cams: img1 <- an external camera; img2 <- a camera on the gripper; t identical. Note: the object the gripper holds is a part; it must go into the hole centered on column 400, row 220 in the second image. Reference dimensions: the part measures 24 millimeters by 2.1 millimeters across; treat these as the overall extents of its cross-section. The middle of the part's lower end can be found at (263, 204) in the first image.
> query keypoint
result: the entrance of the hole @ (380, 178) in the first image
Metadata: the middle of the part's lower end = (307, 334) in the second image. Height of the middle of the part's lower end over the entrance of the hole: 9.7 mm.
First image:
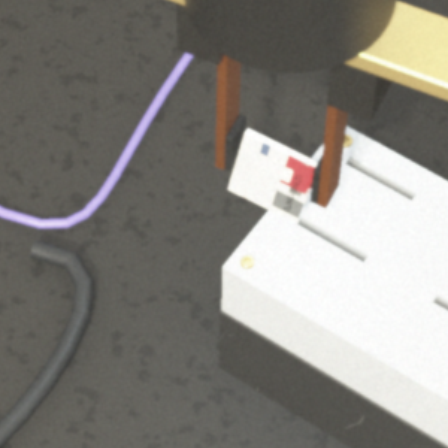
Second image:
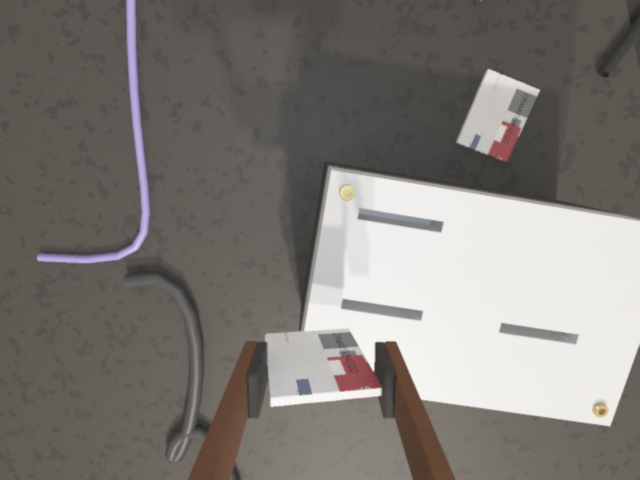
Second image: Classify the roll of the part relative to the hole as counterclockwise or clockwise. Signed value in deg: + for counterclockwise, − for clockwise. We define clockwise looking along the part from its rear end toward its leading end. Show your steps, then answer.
Across its leading end, its midline runs from (265, 337) to (348, 331)
Matched to the hole, that would run from (265, 330) to (347, 337)
So it's rolled about 9° counterclockwise
=> 9
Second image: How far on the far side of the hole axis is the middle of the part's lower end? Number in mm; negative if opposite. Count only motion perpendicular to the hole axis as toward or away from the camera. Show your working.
The second image: leading end at (307, 334), hole at (400, 220)
The first image: leading end at (263, 204), hole at (380, 178)
Let g be the gap along the axis, d the offset away from the second image's camera, and s the offset to the right in the second image
s ≈ -35.4 mm
In the second image it looks 1.2 mm out along the axis: 0.26 g + 0.81 d + 0.53 s = 1.2
In the first image it looks -12.9 mm out along the axis: 0.58 g - 0.82 d + 0.03 s = -12.9
Solving: g = 9.9 mm, d = 21.5 mm
=> 21.5
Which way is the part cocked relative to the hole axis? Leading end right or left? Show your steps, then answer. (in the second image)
Leading end at (307, 334)
30 mm back along its center line: (326, 391)
If it were straight, that would be at (305, 395)
The difference has a component of 20.8 px right
At about 4.62 px/mm, that's 20.8 / 4.62 = 4.5 mm
Its rear end leans asin(4.5 / 30) = 9° that way, so its leading end points left
=> Left
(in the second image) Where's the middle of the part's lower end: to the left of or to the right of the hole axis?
Left
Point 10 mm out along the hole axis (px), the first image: (383, 160)
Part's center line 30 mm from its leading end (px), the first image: (281, 152)
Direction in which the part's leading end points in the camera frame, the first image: [-0.12, 0.43, 0.90]
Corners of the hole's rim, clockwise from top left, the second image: (359, 207), (444, 221), (441, 232), (357, 219)
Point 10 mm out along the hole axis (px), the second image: (408, 226)
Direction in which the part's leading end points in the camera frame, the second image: [-0.16, -0.19, 0.97]
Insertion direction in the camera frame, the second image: [-0.01, -0.22, 0.98]
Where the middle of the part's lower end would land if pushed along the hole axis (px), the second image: (308, 320)
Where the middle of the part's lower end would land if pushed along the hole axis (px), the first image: (262, 221)
